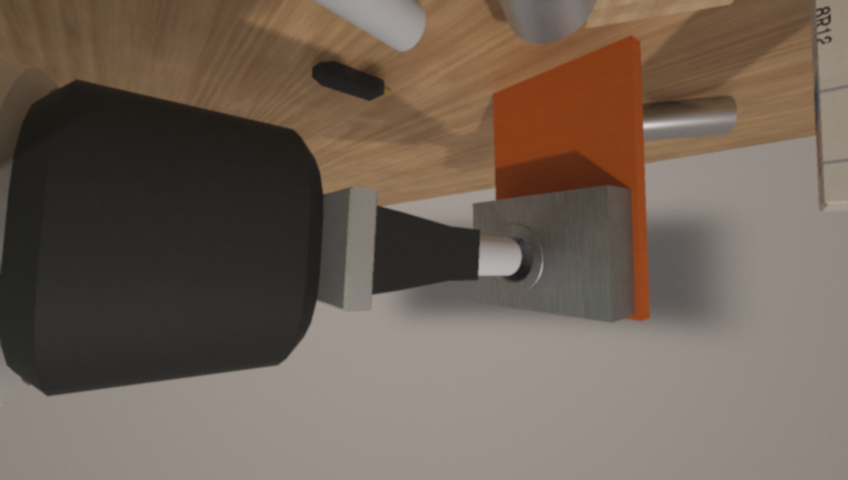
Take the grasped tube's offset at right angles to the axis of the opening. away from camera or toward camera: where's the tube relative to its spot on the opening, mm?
toward camera, 5.0 mm
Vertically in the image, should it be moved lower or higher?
Lower
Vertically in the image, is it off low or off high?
High
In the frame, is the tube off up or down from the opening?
up
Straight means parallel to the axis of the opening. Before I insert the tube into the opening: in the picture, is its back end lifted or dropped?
Lifted
